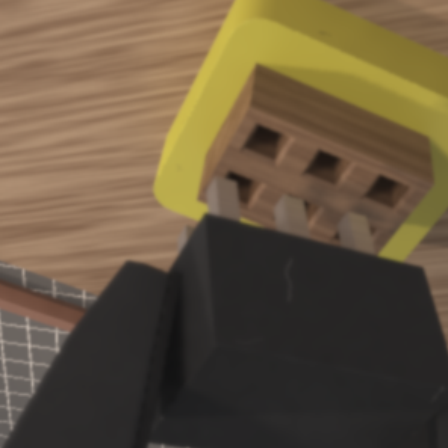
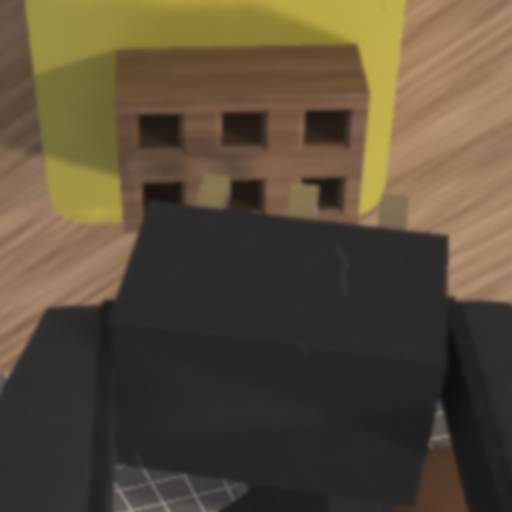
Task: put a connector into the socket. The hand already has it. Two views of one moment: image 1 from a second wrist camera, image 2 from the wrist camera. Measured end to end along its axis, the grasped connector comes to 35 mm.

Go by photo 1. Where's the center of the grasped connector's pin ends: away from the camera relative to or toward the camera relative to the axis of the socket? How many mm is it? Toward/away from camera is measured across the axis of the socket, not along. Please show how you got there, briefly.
Photo 1: leading end at [272, 227], socket at [312, 192]
Photo 2: leading end at [301, 229], socket at [241, 166]
Let g be the gap along the axis, d the offset away from photo 1's camera, and s the offset to the right in photo 1
s ≈ -6.6 mm
In photo 1 it looks 6.2 mm out along the axis: 0.66 g + 0.75 d + 0.02 s = 6.2
In photo 2 it looks 9.5 mm out along the axis: 0.59 g - 0.77 d + 0.25 s = 9.5
Solving: g = 13.9 mm, d = -3.8 mm
Answer: toward, 3.8 mm
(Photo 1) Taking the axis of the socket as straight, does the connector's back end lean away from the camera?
yes
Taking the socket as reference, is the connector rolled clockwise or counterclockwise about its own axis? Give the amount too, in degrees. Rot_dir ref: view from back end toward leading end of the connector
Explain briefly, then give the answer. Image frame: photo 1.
Across its leading end, its midline runs from [195, 208] to [343, 245]
Matched to the socket, that would run from [195, 209] to [344, 244]
So it's rolled about 1° clockwise
Answer: clockwise, 1°
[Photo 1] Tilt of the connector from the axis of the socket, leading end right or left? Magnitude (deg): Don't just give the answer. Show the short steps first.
Leading end at [272, 227]
30 mm back along its center line: [295, 384]
If it were straight, that would be at [257, 373]
The difference has a component of 38.5 px right
At about 7.09 px/mm, that's 38.5 / 7.09 = 5.4 mm
Its back end leans asin(5.4 / 30) = 10° that way, so its leading end points left
Answer: left, 10°
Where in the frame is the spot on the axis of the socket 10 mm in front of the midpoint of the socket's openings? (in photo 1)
[311, 230]
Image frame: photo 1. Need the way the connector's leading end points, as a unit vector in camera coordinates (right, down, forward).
[-0.09, -0.69, 0.72]
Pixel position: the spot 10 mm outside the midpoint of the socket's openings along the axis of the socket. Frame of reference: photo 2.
[245, 208]
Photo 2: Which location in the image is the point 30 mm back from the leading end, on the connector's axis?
[274, 385]
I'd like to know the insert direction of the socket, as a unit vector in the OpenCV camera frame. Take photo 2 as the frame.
[-0.04, -0.65, 0.76]
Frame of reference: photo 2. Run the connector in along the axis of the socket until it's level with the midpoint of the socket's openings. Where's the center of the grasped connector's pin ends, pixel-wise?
[292, 170]
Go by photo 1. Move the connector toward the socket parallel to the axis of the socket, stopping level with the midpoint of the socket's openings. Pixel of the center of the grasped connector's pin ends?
[277, 174]
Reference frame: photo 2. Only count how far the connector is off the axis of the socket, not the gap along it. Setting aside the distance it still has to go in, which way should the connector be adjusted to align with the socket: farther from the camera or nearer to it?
Nearer
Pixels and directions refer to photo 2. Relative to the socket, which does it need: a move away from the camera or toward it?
toward
